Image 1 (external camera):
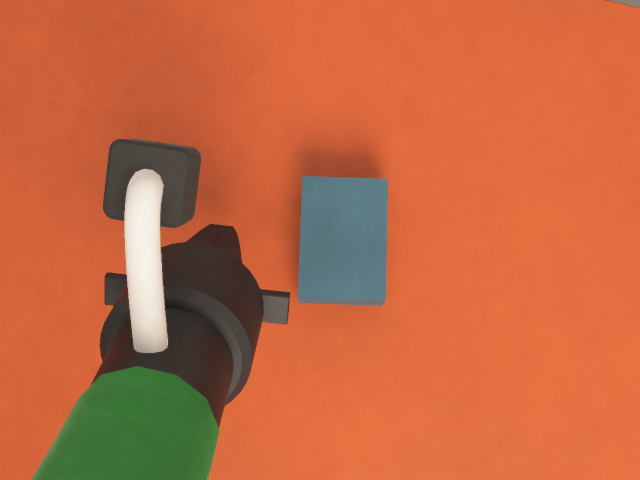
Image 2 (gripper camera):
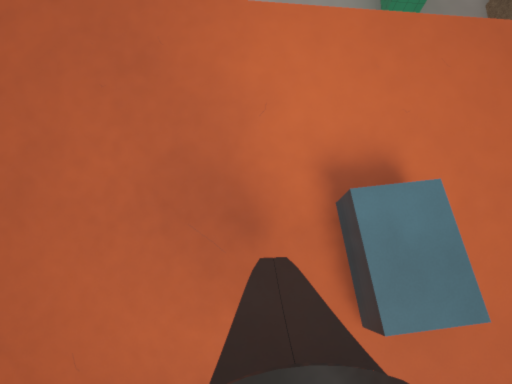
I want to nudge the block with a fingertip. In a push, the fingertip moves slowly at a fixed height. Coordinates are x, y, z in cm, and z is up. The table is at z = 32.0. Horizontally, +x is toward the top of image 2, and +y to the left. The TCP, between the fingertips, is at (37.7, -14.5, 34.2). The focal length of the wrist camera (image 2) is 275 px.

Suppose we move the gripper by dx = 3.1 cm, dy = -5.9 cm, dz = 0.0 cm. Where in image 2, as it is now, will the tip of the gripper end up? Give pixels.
(378, 211)

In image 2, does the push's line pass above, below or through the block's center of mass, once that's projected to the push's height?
Above it

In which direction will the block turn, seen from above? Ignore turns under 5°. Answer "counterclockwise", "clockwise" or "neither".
clockwise
